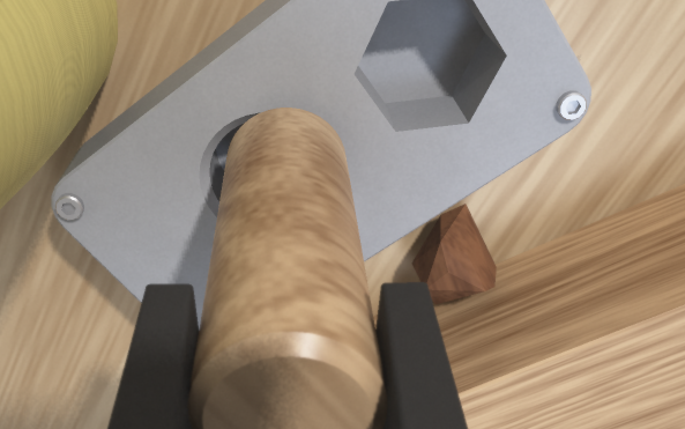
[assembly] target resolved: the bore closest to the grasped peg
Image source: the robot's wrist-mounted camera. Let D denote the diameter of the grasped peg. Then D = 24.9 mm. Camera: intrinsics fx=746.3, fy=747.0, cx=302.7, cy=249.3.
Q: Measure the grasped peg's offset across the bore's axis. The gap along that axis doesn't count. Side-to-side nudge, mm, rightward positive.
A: -4 mm

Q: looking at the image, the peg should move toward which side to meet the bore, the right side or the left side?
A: the left side

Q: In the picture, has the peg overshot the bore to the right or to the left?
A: It has overshot to the right.

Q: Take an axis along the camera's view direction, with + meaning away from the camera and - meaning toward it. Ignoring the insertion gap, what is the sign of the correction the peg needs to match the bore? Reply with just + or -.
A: +

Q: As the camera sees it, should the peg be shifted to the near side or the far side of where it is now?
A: the far side

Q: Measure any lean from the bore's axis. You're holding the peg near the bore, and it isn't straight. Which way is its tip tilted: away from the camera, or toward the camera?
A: toward

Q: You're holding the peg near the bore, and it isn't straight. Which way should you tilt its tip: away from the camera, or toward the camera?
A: away

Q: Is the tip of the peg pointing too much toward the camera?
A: Yes
